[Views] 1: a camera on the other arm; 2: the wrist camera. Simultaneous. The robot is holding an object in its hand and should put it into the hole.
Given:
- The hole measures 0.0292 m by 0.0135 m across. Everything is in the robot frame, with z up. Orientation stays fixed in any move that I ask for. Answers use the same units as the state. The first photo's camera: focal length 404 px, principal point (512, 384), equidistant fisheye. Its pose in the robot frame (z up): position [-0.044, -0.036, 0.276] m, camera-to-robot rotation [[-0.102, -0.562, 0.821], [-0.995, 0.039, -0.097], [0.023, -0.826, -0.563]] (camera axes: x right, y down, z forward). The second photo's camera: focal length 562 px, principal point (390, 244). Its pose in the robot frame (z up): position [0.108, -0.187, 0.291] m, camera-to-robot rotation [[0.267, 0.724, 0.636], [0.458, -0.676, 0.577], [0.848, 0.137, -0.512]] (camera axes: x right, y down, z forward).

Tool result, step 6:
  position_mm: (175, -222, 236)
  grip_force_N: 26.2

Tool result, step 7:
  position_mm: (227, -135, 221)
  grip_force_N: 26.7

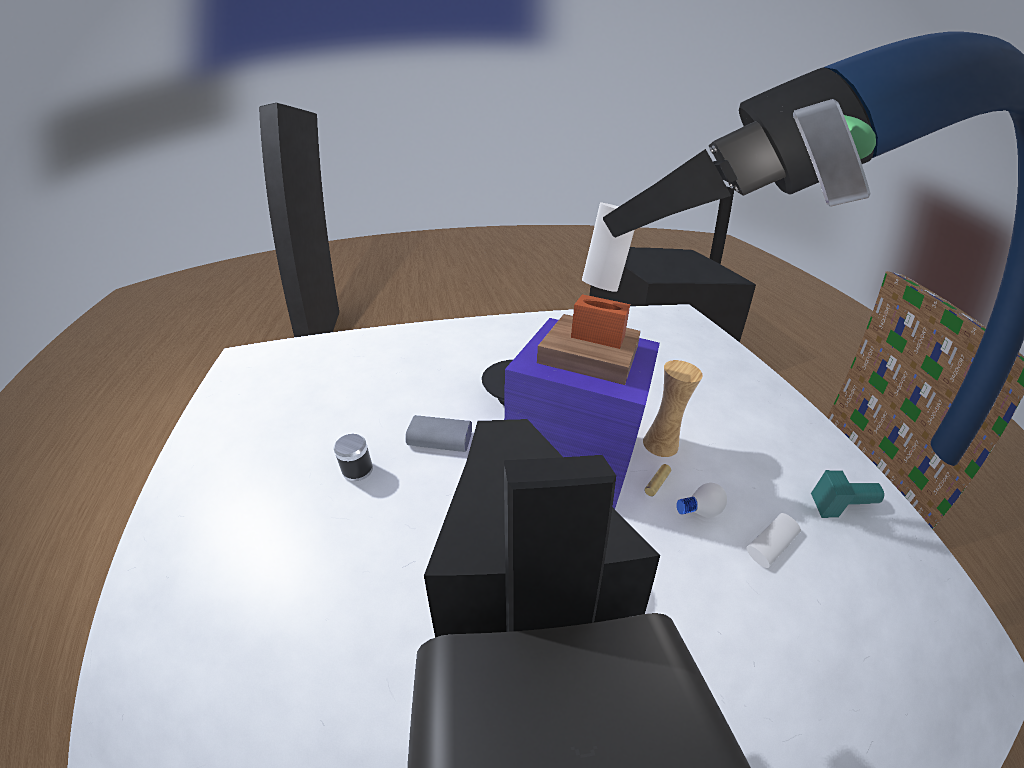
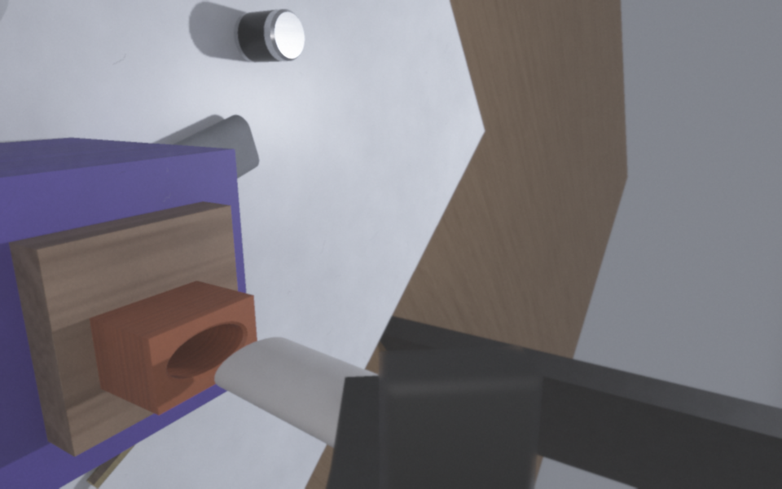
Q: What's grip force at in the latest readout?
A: 26.7 N

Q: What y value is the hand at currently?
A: -135

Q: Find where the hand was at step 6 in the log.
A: (175, -222, 236)
